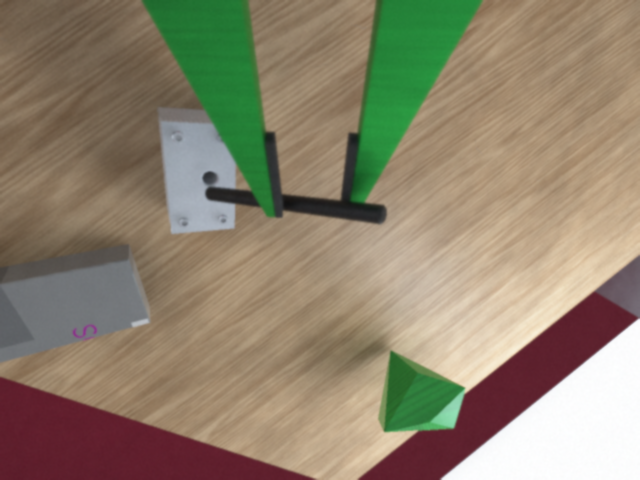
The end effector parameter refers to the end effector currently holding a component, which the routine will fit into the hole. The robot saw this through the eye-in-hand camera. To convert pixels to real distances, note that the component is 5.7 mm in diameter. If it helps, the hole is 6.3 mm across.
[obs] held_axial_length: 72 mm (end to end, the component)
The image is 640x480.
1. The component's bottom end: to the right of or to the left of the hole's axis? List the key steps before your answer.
Leading end at x=209, y=193, hole at x=210, y=178
Gap along the axis ≈ 14.2 mm
Pushed straight in, it lands at x=204, y=179
Its miss has a component of 6.2 px left
Scale that way ≈ 2.42 px/mm
Offset = 6.2 / 2.42 = 2.6 mm
=> left
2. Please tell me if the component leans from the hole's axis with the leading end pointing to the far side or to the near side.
far side
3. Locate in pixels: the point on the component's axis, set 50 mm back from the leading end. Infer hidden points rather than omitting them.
x=317, y=206
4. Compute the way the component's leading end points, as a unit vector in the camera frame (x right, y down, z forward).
[-0.85, -0.16, 0.51]
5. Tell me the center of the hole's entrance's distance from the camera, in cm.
15.0 cm
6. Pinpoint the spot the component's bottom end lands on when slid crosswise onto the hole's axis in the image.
x=216, y=191
